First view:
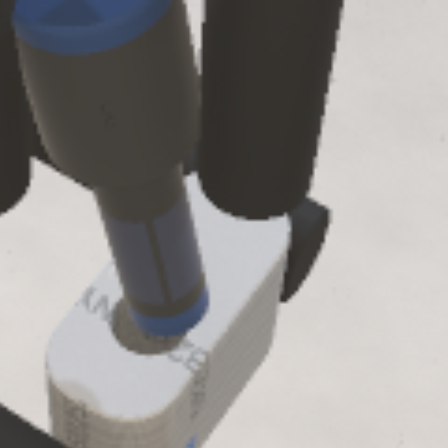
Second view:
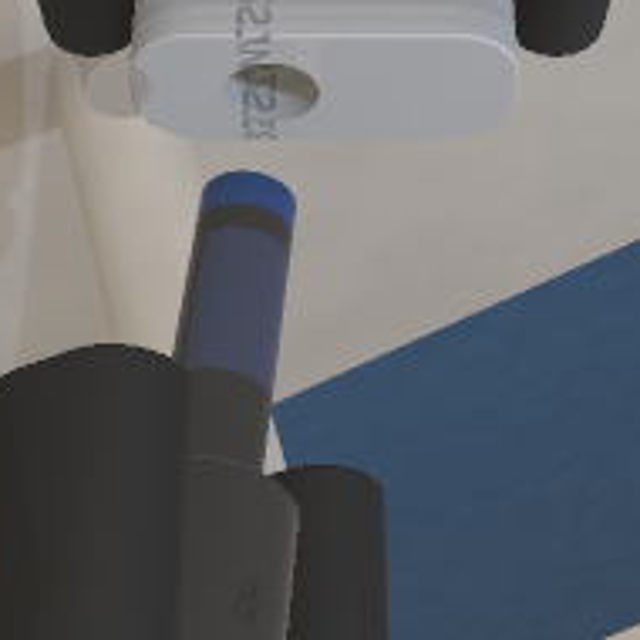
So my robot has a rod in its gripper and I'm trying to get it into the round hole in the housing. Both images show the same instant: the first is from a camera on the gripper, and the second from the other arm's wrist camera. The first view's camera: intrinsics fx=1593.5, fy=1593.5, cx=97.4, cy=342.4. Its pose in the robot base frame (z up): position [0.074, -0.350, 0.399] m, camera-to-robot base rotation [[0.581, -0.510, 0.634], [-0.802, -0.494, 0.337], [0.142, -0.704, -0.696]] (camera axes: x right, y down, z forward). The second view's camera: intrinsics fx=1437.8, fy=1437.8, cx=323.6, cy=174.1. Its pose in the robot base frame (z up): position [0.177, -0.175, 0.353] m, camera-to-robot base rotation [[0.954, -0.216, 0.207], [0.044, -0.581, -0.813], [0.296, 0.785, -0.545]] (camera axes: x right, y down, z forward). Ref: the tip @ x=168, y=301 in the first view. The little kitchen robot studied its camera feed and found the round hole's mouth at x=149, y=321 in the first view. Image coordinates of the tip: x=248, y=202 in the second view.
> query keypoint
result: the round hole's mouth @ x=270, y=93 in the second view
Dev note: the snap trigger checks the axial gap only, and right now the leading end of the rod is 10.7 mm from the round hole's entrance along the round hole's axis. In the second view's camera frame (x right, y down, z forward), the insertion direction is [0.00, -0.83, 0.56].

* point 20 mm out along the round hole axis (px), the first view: x=152, y=228
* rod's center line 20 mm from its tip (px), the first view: x=143, y=201
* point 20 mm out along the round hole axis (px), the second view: x=266, y=265
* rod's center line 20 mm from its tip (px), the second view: x=222, y=371
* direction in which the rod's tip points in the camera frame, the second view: [0.08, -0.74, 0.66]
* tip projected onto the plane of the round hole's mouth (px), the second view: x=251, y=115
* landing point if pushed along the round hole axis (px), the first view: x=166, y=348
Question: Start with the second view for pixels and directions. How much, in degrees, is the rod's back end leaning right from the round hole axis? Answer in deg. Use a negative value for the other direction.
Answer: -5
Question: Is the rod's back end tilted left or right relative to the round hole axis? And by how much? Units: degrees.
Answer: 5° left
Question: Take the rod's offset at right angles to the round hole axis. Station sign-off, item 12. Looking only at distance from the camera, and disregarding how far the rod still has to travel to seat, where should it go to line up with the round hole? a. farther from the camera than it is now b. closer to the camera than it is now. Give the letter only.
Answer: b
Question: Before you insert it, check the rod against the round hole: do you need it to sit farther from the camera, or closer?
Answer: Closer
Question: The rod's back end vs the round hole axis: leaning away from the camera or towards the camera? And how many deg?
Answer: 8° towards
